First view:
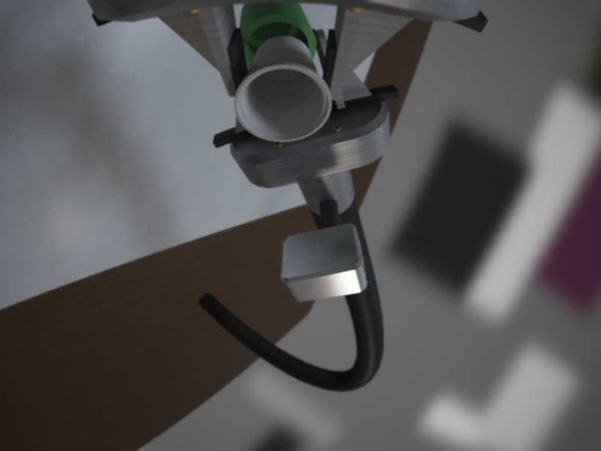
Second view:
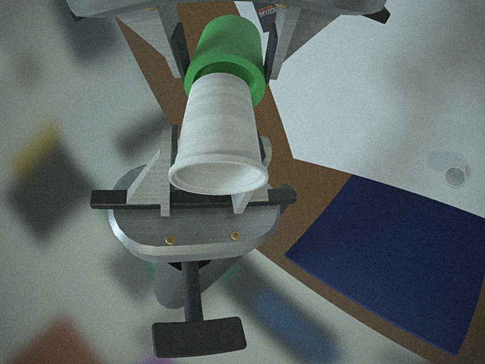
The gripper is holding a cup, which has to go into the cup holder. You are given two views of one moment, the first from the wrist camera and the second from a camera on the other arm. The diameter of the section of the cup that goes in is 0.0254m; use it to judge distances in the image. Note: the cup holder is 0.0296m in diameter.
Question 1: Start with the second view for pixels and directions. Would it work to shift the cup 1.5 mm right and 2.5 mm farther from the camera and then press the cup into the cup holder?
Not yet. Swing the cup's back end 4° left and 6° closer to the camera, pivoting on its tip. Then make that move, and push it straight in.
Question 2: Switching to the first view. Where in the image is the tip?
(282, 60)
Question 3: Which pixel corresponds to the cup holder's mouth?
(277, 49)
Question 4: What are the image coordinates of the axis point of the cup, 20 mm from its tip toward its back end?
(282, 80)
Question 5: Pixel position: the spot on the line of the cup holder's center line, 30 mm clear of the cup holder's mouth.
(283, 83)
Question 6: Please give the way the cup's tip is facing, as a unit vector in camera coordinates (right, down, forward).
[-0.05, -0.88, 0.47]
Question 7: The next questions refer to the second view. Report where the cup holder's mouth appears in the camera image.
(224, 88)
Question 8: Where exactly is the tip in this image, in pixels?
(220, 94)
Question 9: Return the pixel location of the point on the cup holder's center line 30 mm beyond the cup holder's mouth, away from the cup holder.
(218, 139)
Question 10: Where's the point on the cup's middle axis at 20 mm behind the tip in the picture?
(218, 133)
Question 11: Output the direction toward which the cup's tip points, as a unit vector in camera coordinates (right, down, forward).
[-0.03, -0.95, 0.32]
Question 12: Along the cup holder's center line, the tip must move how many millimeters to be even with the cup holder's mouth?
7.7 mm
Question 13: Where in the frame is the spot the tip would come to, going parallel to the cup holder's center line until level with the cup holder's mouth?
(221, 83)
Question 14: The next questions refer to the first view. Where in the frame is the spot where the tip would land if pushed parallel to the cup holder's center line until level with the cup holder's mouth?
(281, 52)
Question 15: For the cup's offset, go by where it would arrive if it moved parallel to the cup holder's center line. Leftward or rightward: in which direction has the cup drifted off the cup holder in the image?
Rightward
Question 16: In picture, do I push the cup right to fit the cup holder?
No
